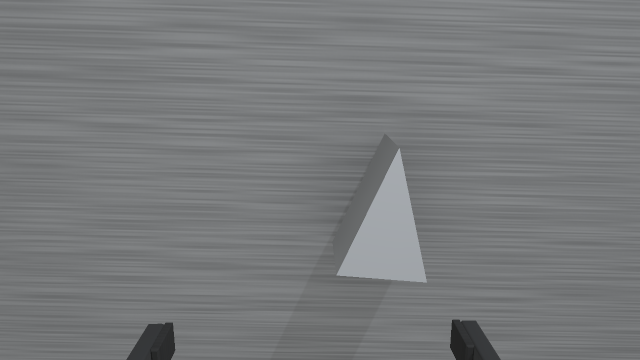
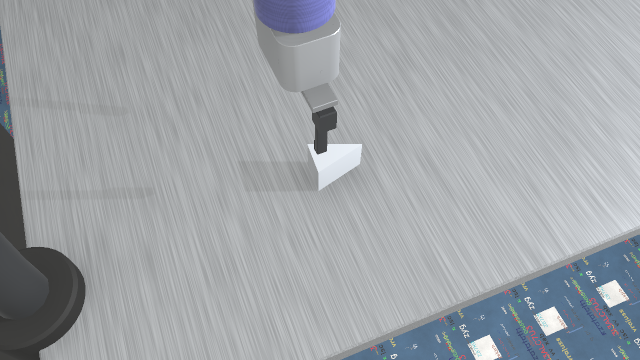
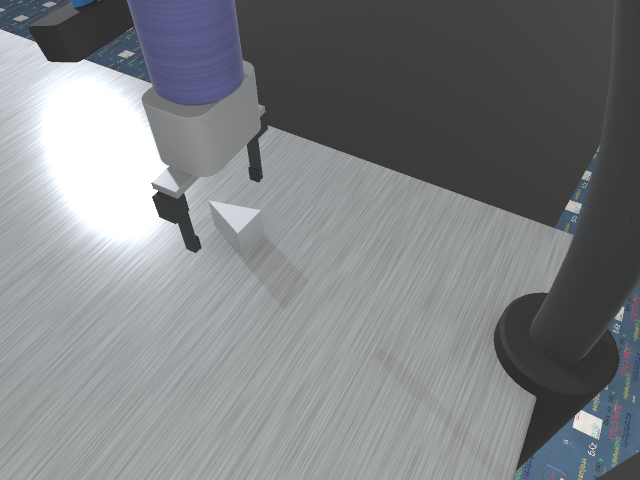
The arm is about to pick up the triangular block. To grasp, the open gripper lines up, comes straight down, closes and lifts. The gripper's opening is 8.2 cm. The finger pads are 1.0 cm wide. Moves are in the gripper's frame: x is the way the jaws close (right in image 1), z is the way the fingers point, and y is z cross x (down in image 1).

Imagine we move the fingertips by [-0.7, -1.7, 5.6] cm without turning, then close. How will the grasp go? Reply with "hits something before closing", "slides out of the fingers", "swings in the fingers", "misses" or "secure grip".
hits something before closing
